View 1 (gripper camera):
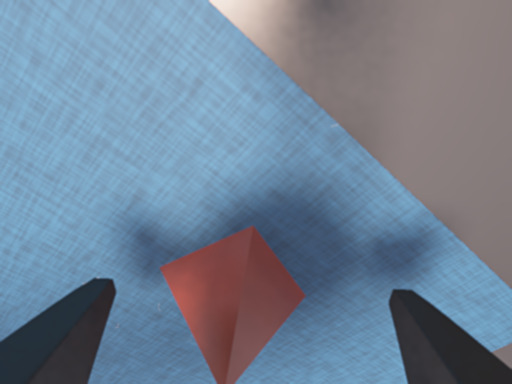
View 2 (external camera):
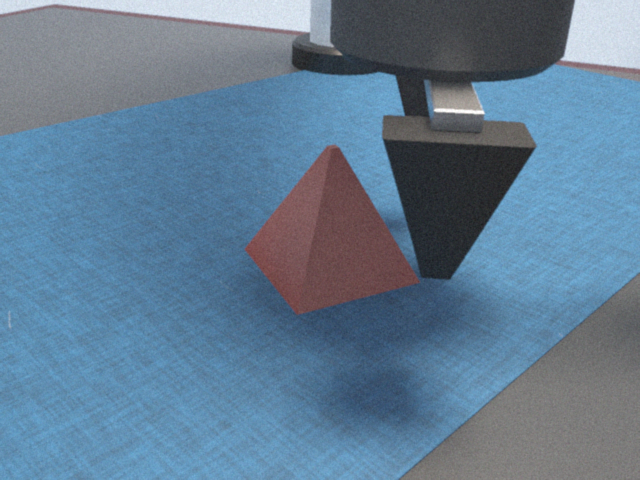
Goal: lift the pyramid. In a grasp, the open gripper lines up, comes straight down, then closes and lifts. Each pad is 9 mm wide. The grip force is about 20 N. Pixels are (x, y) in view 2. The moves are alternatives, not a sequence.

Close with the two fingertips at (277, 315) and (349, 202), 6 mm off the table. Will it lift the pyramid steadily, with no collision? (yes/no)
no

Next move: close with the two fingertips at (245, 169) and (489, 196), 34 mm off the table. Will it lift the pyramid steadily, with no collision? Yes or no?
No
